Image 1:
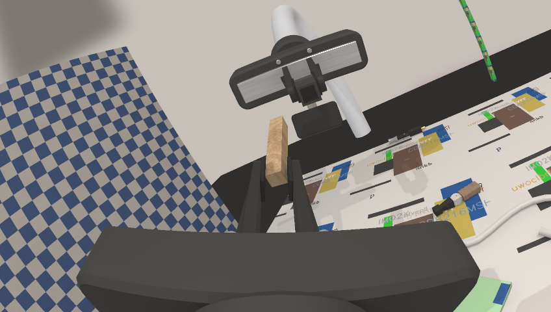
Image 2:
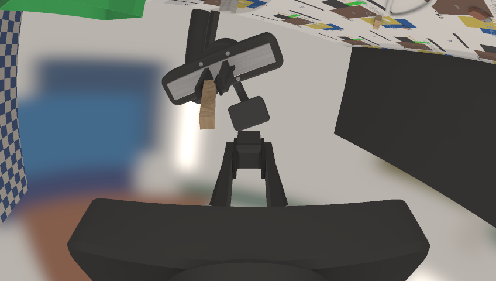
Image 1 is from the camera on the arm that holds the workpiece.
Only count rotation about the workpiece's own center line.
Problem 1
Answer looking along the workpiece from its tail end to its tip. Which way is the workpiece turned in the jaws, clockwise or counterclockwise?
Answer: Counterclockwise
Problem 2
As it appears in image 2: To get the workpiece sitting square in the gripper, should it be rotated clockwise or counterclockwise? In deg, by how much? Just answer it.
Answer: Counterclockwise, 23°
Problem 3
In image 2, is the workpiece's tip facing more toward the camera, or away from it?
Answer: Toward
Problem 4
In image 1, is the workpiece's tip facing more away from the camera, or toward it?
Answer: Away
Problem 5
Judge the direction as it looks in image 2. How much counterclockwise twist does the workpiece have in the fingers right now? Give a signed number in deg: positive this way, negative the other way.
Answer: -23
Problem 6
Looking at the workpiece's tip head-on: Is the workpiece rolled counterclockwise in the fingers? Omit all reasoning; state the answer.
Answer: No
